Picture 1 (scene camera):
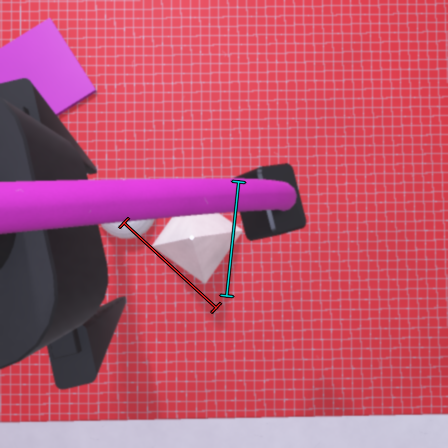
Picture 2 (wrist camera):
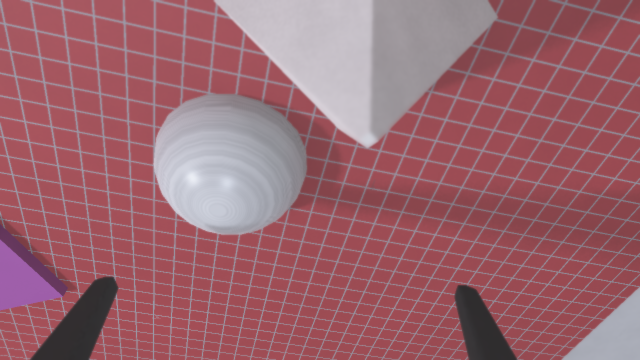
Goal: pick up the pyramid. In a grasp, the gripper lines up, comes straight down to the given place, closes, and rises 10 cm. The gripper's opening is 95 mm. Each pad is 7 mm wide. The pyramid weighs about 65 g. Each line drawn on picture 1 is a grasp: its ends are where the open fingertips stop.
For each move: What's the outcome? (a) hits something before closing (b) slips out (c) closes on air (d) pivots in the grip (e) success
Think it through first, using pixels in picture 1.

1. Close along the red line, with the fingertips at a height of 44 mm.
Open fingertips: (124, 222) and (216, 307)
Way in: clear.
Between the pads: nothing. They close 13 mm to the side of it.
Answer: c
